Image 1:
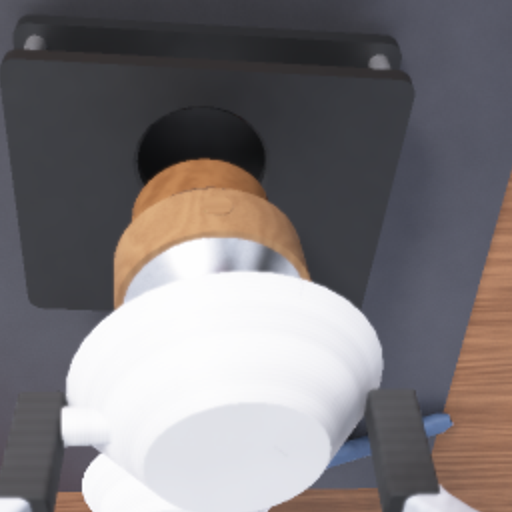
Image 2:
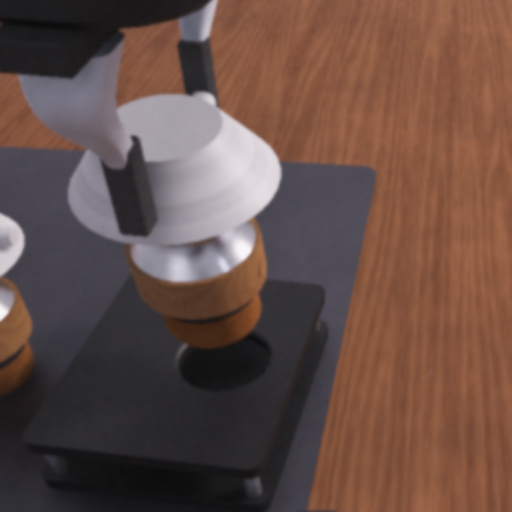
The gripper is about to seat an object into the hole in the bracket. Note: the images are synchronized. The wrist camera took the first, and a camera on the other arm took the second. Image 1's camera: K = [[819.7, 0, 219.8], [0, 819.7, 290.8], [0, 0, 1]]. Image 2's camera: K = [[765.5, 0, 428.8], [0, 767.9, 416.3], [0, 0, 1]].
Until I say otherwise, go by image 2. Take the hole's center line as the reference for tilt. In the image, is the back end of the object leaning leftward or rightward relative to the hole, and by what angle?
Leftward, 2°
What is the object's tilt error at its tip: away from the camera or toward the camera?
The tip is off by 5° away from the camera.
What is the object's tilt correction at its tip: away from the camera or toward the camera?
The tip needs 5° toward the camera.
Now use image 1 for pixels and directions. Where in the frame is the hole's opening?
(201, 167)
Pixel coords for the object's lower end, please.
(200, 213)
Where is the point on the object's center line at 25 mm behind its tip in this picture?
(211, 287)
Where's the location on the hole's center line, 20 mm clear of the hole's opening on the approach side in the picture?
(201, 216)
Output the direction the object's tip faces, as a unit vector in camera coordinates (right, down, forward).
[-0.11, -0.68, 0.73]
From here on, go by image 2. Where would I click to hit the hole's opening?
(223, 357)
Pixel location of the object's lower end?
(214, 315)
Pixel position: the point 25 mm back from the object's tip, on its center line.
(198, 256)
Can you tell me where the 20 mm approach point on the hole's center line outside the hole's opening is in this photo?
(213, 312)
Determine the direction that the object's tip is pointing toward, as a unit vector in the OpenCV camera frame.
[-0.02, 0.62, 0.79]
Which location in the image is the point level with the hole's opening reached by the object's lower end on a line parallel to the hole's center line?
(223, 357)
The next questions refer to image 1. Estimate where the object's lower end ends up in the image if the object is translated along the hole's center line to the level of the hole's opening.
(201, 167)
